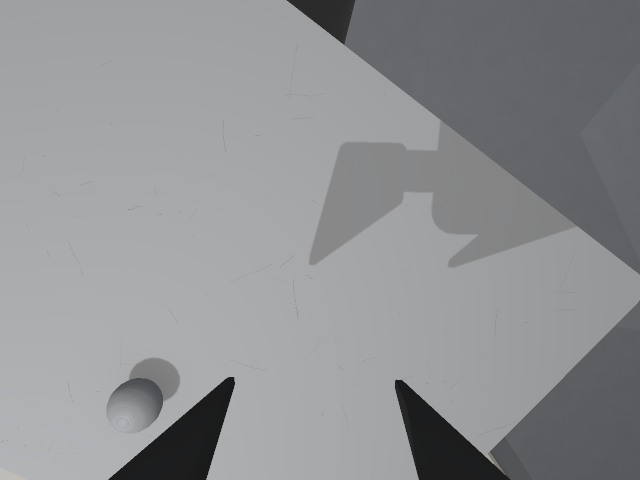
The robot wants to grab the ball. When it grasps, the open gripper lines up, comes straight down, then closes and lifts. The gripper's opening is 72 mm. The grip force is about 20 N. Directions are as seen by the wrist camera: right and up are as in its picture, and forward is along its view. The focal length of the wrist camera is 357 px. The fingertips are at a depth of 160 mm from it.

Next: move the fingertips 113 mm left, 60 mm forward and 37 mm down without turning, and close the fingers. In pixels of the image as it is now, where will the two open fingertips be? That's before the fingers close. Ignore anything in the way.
(74, 403) and (191, 405)

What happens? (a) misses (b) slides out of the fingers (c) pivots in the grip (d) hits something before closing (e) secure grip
e
